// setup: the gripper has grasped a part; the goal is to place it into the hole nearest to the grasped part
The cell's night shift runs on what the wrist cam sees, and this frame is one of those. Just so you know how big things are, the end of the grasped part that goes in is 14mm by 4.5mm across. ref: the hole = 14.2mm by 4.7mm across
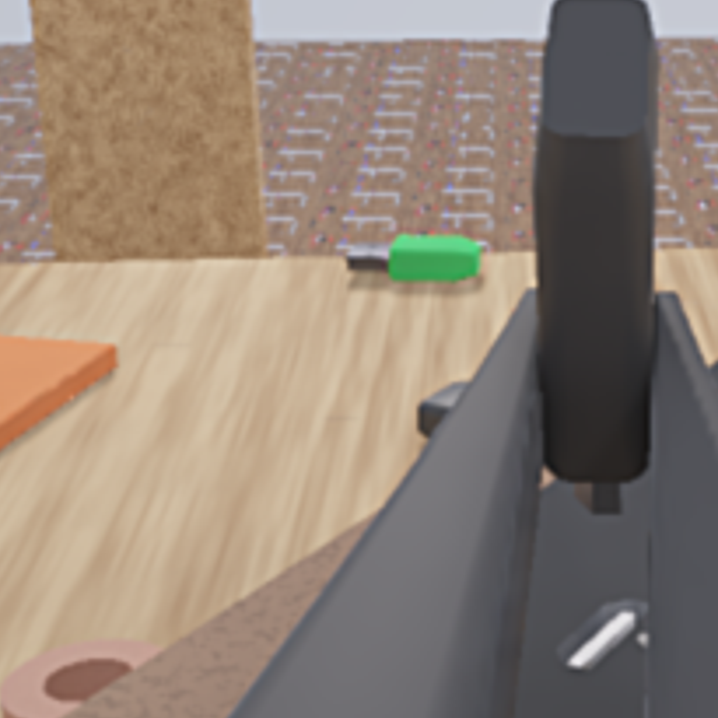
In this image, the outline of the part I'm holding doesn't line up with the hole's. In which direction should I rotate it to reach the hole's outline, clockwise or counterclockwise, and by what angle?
Clockwise, 26°.

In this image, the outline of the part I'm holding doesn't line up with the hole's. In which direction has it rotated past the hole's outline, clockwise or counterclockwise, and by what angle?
Counterclockwise, 26°.

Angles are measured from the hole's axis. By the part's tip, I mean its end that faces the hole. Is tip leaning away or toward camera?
away
